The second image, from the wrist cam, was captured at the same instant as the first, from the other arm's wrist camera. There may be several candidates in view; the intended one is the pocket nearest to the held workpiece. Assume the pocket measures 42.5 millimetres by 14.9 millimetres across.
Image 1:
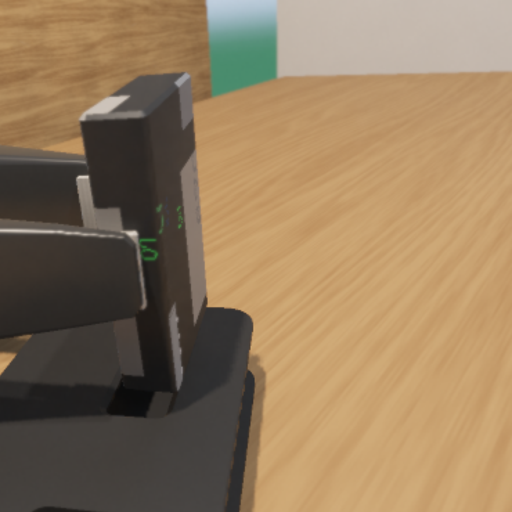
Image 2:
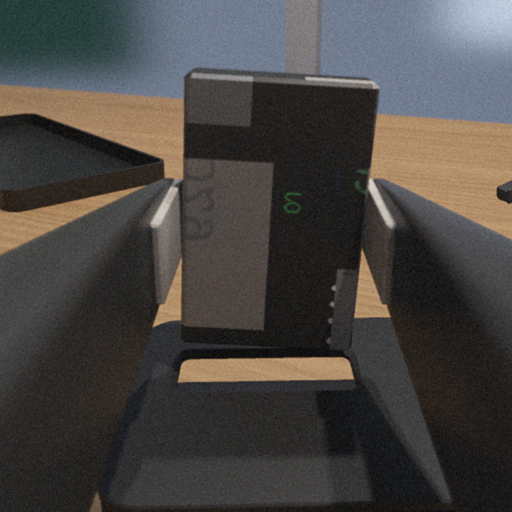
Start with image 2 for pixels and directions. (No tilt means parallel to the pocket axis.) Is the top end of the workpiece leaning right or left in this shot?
Right.

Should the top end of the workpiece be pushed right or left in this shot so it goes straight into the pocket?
Left.

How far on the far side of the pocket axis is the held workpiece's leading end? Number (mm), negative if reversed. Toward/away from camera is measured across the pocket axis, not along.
5.0

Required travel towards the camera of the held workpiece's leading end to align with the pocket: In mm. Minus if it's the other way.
5.0

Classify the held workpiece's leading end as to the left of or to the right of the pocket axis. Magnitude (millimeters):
0.0 mm

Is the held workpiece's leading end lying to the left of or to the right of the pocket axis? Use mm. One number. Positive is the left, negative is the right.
0.0

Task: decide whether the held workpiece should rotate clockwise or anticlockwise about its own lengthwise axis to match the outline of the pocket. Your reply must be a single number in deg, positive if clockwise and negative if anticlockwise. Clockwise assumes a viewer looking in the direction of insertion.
-2

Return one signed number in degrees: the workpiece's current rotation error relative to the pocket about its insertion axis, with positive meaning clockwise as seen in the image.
2
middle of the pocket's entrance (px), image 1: (153, 363)
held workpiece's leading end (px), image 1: (169, 342)
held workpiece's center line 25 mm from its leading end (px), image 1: (159, 256)
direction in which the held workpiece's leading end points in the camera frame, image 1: [0.11, 0.88, 0.47]
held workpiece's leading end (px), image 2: (266, 333)
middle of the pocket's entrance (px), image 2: (266, 368)
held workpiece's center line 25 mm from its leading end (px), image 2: (271, 240)
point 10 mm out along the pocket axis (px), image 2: (266, 332)
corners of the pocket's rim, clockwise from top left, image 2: (182, 352), (348, 350), (358, 385), (174, 388)
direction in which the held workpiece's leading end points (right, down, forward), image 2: [-0.06, 0.95, 0.29]
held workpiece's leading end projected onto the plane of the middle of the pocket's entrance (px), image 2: (266, 356)
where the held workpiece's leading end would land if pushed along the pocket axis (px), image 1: (172, 364)
